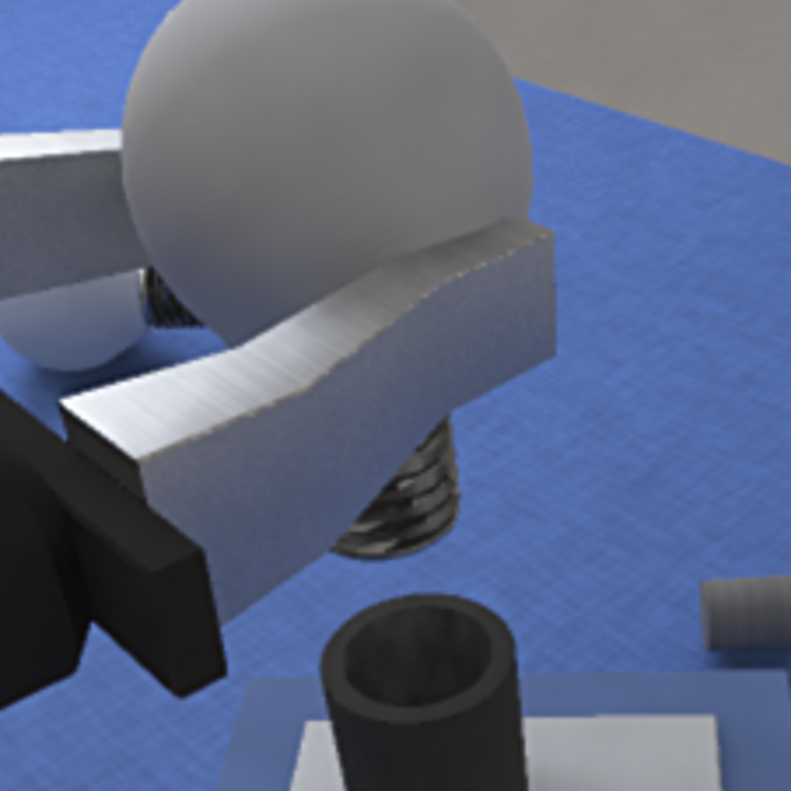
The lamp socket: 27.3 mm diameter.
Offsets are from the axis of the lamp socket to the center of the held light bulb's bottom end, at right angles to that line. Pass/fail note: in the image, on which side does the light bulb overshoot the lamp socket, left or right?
Left
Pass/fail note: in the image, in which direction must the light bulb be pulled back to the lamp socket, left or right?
Right
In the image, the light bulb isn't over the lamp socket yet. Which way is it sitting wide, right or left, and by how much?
Left, 2 mm
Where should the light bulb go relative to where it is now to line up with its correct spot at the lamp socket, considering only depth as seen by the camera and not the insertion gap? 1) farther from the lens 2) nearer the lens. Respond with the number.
1
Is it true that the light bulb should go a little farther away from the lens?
Yes
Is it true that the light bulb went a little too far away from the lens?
No
